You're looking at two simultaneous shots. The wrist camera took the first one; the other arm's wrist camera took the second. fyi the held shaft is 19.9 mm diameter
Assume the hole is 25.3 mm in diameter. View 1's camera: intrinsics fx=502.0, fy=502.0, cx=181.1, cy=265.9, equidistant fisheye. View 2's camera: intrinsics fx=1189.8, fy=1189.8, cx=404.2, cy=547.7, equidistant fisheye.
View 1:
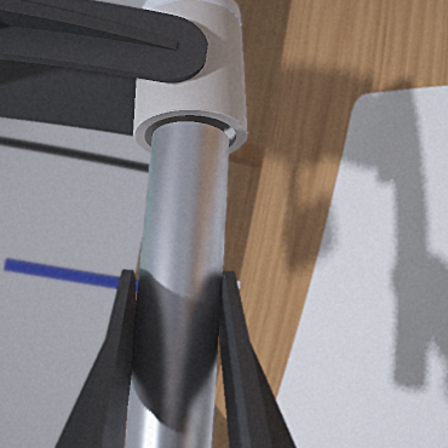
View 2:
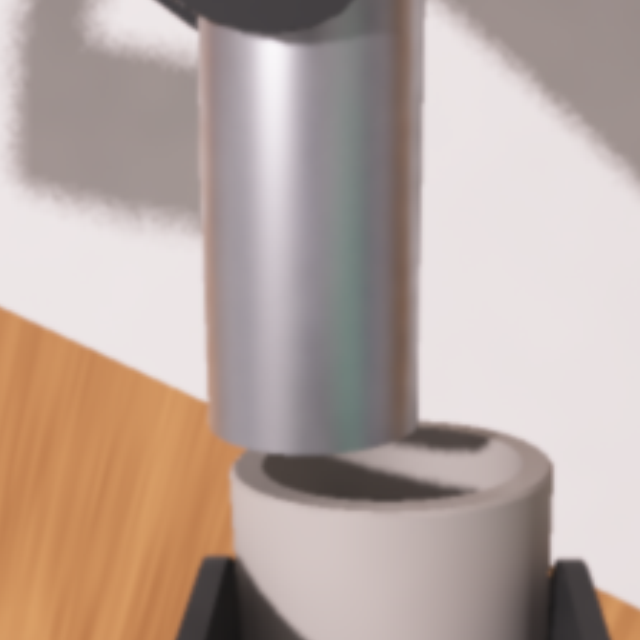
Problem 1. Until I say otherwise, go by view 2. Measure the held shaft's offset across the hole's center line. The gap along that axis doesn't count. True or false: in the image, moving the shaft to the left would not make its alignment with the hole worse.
False
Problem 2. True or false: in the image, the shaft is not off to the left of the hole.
False
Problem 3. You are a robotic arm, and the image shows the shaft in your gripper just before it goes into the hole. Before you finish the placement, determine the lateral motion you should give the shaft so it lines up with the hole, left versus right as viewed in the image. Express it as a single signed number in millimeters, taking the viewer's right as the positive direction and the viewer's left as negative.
+7.5 mm
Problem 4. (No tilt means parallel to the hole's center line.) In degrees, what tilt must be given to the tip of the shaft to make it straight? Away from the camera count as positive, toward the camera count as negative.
-3.4°
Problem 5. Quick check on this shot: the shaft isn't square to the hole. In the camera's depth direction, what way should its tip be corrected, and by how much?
Toward the camera, 3.4°
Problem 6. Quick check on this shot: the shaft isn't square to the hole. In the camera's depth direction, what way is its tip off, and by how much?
Away from the camera, 3.4°
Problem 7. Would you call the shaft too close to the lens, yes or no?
Yes
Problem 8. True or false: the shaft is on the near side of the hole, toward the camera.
True
